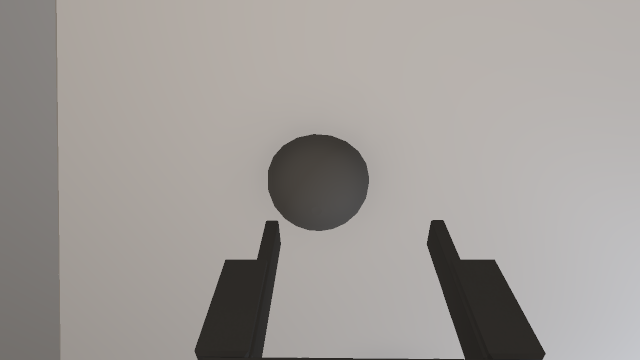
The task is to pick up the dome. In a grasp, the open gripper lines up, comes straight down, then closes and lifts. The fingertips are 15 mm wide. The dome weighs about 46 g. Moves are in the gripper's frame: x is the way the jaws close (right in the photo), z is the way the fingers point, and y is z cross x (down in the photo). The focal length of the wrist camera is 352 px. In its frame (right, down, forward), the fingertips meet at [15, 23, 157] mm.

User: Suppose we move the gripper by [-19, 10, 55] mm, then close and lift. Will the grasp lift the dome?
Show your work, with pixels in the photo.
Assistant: Open fingertips: [259, 184] and [370, 183]
Their height above the table: 21 mm
Way in: clear.
The fingers overlap it by 12 mm from their tips.
They meet a corner or a slope.
That's too steep for friction to hold.
Answer: No.

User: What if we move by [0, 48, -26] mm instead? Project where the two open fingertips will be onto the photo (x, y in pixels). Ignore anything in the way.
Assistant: [282, 348] and [426, 349]
